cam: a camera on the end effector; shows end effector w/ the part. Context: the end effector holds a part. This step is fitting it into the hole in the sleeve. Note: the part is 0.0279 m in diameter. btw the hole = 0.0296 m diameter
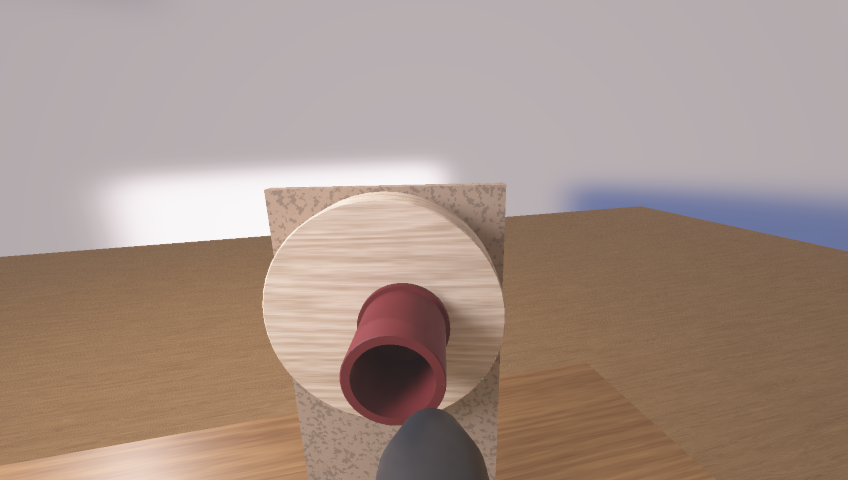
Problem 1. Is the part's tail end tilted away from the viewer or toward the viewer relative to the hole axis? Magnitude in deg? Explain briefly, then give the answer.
If it were straight, the part would be seen about 46° from end-on
It's seen about 29° from end-on
Its tail end leans 46 - 29 = 17° toward the viewer, so its leading end points away from the viewer
Final answer: Toward, 17 deg
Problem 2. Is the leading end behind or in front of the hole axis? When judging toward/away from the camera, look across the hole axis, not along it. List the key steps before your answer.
Leading end at [431, 440], hole at [392, 382]
Gap along the axis ≈ 15.7 mm
Pushed straight in, it lands at [432, 402]
Its miss has a component of 14.9 px away from the viewer
Scale that way ≈ 2.45 px/mm
Offset = 14.9 / 2.45 = 6.1 mm
Final answer: Behind
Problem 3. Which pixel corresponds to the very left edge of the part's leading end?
[399, 436]
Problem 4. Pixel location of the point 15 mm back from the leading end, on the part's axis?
[432, 472]
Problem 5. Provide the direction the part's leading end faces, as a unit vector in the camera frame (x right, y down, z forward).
[0.01, 0.01, 1.00]
